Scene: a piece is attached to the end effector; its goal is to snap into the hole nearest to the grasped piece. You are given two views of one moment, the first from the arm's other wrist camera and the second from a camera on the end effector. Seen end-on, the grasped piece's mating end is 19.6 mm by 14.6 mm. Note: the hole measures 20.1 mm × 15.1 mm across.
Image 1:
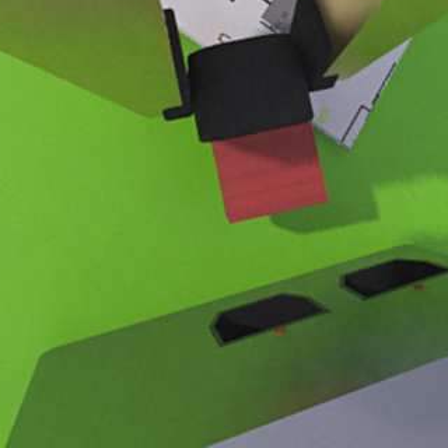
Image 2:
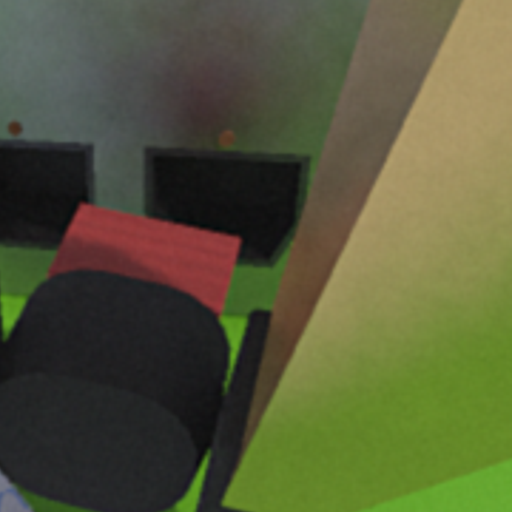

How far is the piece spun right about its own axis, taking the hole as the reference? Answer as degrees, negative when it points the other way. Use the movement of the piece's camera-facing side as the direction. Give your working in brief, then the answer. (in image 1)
Across its tip, its midline runs from [226, 218] to [318, 197]
Matched to the hole, that would run from [227, 219] to [316, 197]
So it's rolled about 9° left
Final answer: -9
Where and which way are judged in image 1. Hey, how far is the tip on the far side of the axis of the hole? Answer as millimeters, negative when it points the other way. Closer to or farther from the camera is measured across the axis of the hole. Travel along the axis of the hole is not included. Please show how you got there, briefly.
Image 1: tip at [273, 208], hole at [263, 314]
Image 2: tip at [151, 271], hole at [222, 209]
Let g be the gap along the axis, d the offset away from image 1's camera, and s the offset to the right in image 1
s ≈ 6.5 mm
In image 1 it looks 19.0 mm out along the axis: 0.94 g + 0.34 d - 0.01 s = 19.0
In image 2 it looks 9.3 mm out along the axis: 0.48 g + 0.88 d - 0.06 s = 9.3
Solving: g = 20.3 mm, d = -0.1 mm
Final answer: -0.1
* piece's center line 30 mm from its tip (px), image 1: [243, 67]
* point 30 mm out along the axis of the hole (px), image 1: [232, 168]
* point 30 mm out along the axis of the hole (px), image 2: [187, 331]
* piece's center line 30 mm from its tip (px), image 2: [95, 422]
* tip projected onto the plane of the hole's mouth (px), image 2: [179, 194]
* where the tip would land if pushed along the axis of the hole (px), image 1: [294, 308]
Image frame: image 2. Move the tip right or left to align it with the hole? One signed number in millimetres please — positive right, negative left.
6.5
